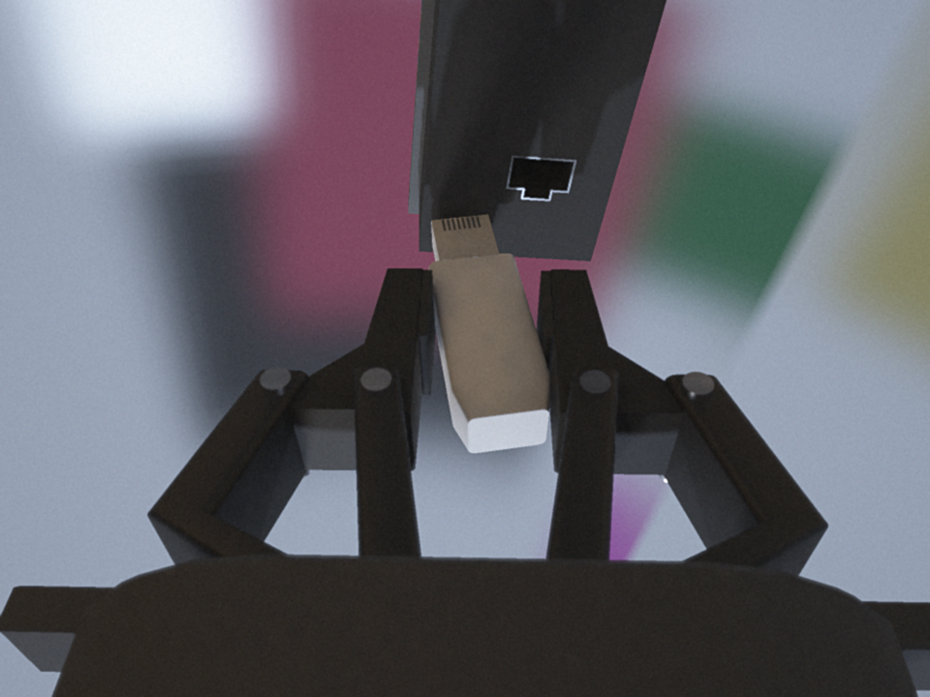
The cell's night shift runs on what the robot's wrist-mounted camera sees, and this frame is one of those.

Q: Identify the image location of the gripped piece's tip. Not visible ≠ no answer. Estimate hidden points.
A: [459, 229]
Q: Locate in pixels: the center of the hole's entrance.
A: [540, 174]
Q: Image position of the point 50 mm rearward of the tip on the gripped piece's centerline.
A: [505, 422]
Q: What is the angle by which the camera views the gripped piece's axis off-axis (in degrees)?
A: 40 deg
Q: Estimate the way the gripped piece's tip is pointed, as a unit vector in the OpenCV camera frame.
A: [-0.15, -0.73, 0.67]
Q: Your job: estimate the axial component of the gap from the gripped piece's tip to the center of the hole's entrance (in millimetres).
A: 1 mm
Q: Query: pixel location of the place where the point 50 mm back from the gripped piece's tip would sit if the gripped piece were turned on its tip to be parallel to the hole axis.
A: [471, 422]
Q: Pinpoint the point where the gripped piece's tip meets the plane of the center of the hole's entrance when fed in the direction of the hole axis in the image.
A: [459, 227]
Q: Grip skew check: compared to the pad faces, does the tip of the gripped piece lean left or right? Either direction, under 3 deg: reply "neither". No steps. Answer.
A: left
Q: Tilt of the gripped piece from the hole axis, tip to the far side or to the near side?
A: near side
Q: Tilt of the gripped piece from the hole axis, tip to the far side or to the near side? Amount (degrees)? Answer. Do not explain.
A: near side, 2 deg
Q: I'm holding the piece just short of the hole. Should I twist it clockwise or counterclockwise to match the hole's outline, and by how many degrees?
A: Clockwise, 7 degrees.
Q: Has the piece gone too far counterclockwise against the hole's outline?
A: Yes
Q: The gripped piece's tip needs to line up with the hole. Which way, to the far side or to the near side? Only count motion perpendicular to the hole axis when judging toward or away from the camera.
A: near side
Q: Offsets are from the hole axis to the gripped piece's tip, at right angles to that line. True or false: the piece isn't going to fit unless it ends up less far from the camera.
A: True
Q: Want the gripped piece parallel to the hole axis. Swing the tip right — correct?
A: yes
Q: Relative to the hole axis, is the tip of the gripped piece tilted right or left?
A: left
